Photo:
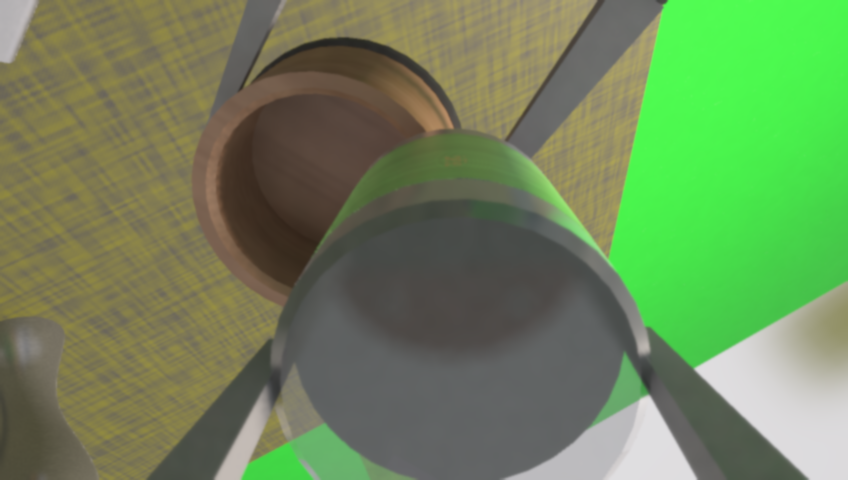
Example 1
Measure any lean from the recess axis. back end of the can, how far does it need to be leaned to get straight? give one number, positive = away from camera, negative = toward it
+11°
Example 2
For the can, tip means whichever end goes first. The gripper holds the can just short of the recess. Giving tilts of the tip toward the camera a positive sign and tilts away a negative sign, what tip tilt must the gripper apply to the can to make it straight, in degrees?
+11°
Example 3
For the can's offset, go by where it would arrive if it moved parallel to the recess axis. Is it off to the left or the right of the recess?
right
